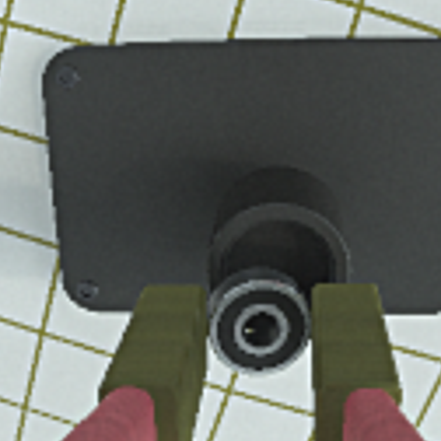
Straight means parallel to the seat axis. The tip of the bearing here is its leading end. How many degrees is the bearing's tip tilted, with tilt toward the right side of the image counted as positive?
-9°
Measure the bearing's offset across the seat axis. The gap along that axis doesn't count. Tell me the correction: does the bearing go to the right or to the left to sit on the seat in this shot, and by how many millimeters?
To the right, 3 millimeters
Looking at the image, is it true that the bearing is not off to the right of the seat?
Yes
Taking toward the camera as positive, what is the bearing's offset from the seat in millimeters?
-7 mm
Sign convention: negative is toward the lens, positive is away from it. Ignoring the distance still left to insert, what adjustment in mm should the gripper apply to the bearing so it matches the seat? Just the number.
-7
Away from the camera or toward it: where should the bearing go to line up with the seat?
Toward it
